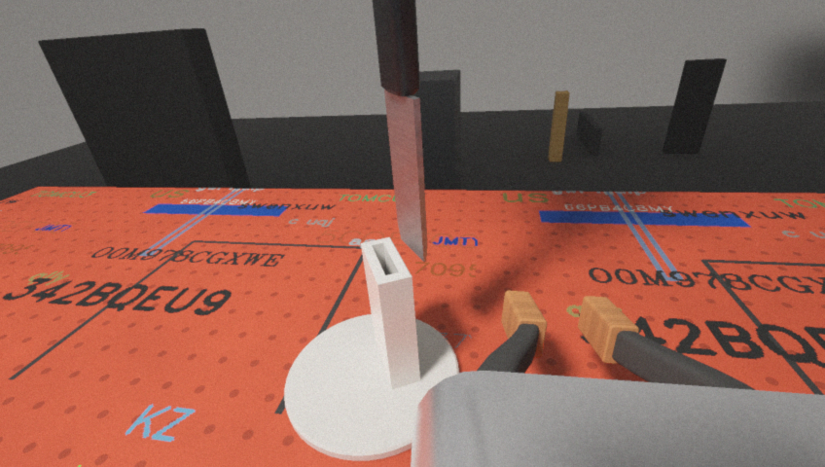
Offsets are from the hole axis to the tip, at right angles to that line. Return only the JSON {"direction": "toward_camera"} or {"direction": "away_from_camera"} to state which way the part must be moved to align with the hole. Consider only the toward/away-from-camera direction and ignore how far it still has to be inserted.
{"direction": "toward_camera"}

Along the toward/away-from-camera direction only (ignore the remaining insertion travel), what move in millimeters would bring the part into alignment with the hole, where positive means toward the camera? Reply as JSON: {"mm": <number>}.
{"mm": 2.8}

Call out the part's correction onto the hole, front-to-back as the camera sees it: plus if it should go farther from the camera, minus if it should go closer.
-2.8 mm

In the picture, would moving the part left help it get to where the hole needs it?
Yes

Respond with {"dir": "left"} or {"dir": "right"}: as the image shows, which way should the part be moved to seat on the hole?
{"dir": "left"}

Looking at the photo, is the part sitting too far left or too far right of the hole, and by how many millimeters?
Too far right, 11.4 mm

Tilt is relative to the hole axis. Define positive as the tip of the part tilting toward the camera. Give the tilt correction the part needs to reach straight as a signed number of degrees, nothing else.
3

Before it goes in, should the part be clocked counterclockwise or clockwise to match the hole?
clockwise

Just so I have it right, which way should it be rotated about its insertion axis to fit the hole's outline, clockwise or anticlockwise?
Clockwise

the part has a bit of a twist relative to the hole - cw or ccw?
ccw
